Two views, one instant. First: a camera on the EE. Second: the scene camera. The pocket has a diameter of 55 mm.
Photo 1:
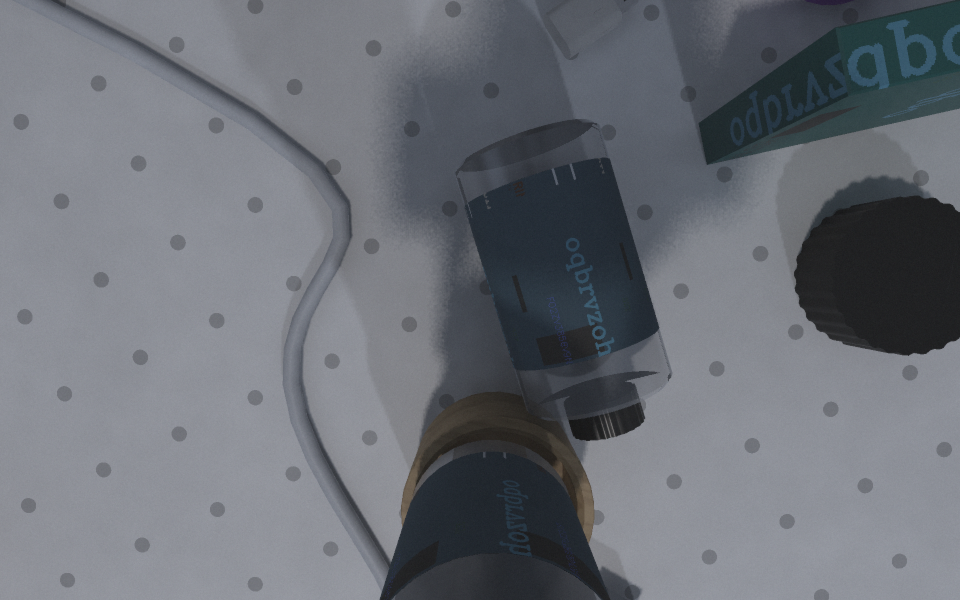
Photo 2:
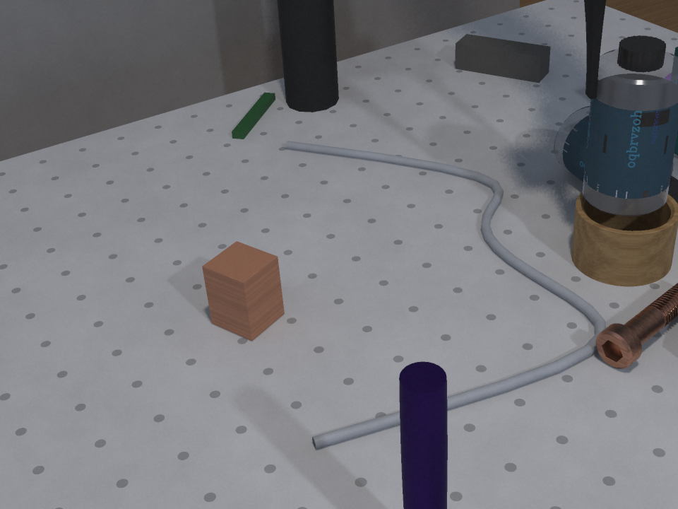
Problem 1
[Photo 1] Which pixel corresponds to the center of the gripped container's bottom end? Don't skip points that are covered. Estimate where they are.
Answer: (490, 518)
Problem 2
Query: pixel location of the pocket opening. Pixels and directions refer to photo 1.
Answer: (497, 513)
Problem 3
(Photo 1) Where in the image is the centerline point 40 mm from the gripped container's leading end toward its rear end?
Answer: (493, 588)
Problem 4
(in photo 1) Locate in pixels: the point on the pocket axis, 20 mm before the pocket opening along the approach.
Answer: (499, 541)
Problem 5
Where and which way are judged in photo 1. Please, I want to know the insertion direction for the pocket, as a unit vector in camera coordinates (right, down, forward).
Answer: [0.00, -0.05, 1.00]
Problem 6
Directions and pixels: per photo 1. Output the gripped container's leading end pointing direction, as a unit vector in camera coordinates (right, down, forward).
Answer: [0.00, -0.05, 1.00]
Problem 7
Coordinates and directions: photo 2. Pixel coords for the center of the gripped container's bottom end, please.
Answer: (624, 195)
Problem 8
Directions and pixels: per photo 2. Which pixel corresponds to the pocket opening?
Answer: (627, 206)
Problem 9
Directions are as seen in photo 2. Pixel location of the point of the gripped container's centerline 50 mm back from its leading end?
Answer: (632, 126)
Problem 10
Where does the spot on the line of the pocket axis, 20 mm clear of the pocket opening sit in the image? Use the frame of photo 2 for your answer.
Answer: (630, 179)
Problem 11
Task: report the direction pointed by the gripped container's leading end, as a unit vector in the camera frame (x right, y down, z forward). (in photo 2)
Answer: [0.06, 0.83, 0.56]
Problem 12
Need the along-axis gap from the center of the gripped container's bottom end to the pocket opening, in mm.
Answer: 7 mm
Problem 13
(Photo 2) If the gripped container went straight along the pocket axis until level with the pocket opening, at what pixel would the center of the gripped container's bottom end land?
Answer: (622, 205)
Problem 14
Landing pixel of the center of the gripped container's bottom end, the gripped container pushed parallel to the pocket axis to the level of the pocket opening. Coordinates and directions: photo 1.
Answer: (490, 508)
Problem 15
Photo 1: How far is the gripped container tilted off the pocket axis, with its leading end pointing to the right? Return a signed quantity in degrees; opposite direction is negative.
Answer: 0
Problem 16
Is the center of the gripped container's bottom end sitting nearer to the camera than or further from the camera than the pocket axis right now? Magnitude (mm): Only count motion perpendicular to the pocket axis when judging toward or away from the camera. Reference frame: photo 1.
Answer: nearer, 2 mm
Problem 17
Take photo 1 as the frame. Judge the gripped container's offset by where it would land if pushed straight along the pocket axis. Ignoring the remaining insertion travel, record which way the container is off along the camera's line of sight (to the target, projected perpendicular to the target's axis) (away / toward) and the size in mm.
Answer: Toward, 2 mm
